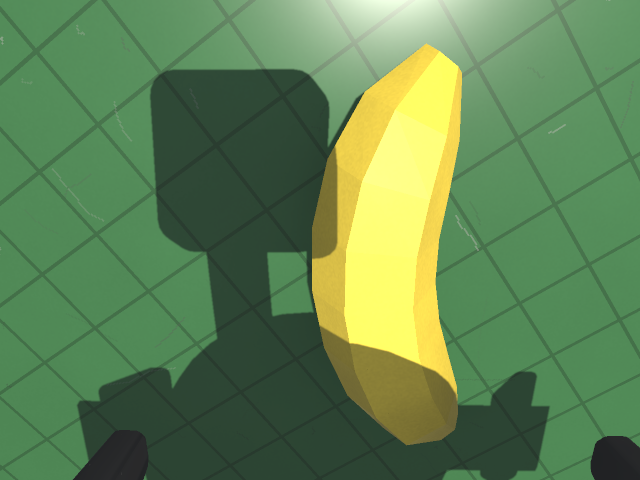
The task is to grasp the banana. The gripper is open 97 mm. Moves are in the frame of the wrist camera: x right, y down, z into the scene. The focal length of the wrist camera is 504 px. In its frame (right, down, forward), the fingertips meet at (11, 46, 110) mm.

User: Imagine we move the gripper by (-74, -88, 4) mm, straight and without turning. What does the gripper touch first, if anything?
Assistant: The banana

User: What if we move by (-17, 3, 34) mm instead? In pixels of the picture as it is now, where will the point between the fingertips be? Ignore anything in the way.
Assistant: (297, 413)

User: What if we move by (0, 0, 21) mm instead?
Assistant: (361, 416)

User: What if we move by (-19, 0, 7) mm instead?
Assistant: (282, 437)
